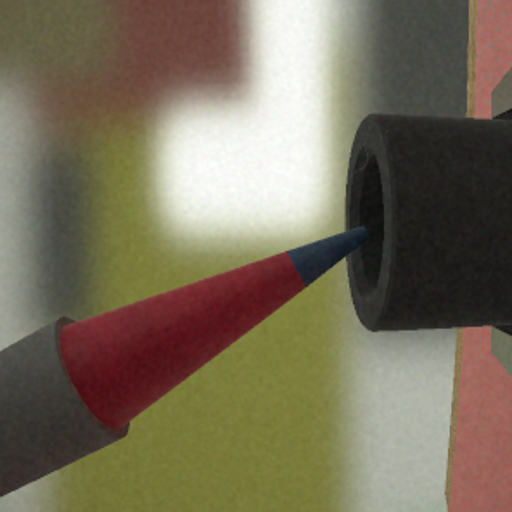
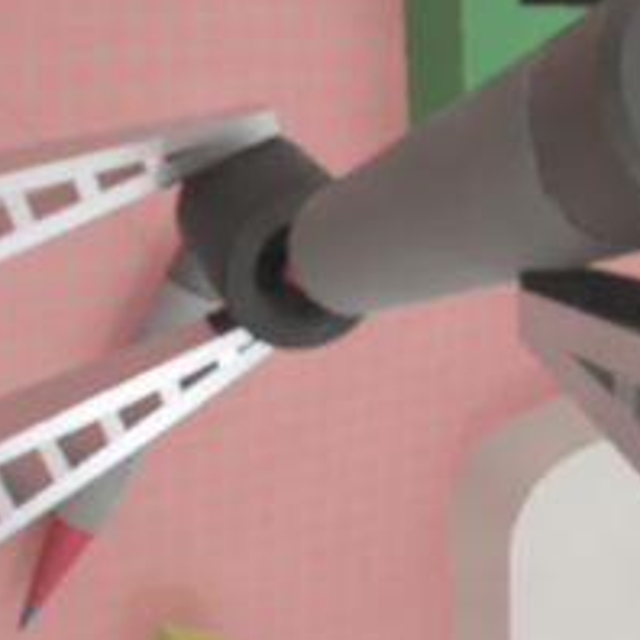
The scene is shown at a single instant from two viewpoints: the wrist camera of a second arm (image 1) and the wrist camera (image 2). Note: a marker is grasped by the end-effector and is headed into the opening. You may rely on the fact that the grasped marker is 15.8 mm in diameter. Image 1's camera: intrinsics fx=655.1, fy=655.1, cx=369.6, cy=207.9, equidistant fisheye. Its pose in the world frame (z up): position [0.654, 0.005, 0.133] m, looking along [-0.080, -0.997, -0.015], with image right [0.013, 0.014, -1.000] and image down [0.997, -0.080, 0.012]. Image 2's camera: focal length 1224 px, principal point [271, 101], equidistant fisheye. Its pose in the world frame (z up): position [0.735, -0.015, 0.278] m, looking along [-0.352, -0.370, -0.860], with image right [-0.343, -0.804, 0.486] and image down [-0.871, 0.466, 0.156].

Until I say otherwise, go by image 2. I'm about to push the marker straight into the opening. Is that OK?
Not yet. Tilt the marker's rear end 4° to the right and 28° toward the bottom of the picture, pivoting on its leading end. Shift the marker 3.1 mm to the right. Then push it straight in.
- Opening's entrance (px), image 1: [364, 222]
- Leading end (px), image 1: [366, 231]
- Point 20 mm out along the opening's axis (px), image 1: [194, 222]
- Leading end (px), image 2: [289, 275]
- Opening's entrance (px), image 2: [308, 272]
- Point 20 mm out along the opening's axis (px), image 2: [359, 328]
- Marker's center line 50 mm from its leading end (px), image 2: [389, 233]
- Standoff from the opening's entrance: 0.5 mm
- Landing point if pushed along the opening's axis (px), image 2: [288, 274]
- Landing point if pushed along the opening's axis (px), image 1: [370, 231]
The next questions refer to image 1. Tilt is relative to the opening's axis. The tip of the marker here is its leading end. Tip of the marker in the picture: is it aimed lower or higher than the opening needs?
higher
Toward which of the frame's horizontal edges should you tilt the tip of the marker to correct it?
Toward the bottom edge
